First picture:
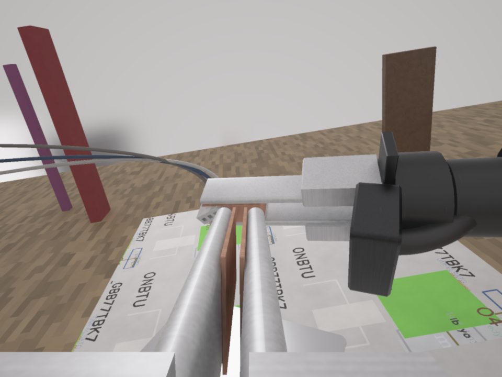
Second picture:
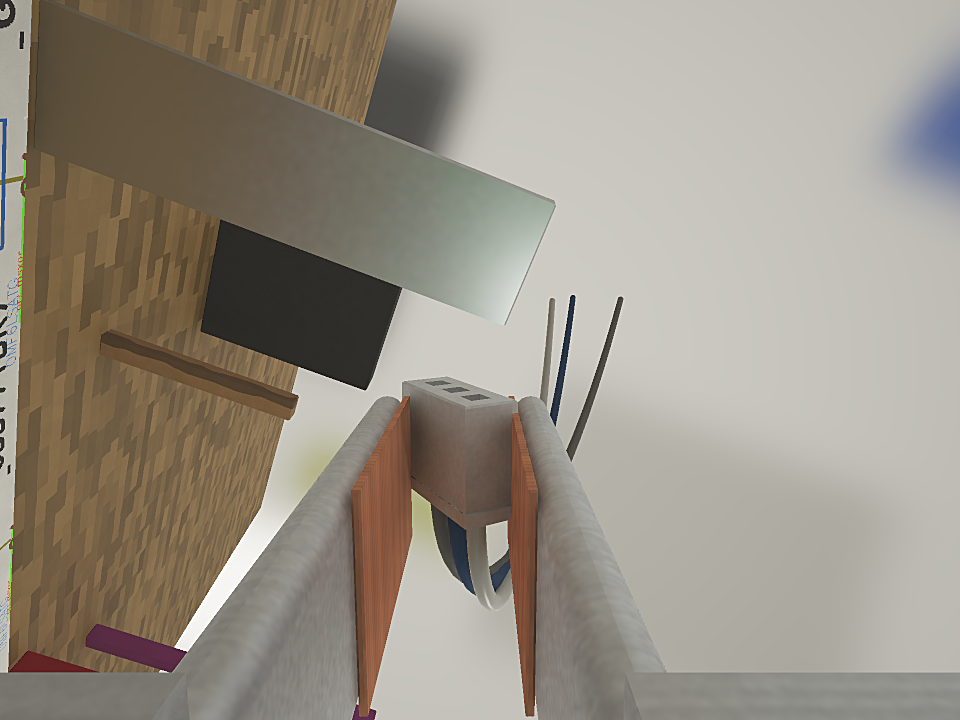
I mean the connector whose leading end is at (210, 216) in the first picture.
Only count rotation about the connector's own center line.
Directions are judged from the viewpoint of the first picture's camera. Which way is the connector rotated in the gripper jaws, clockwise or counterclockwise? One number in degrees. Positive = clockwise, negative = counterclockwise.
-31
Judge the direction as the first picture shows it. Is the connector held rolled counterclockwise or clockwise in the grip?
counterclockwise
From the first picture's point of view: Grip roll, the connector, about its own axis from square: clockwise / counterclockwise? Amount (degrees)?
counterclockwise, 31°
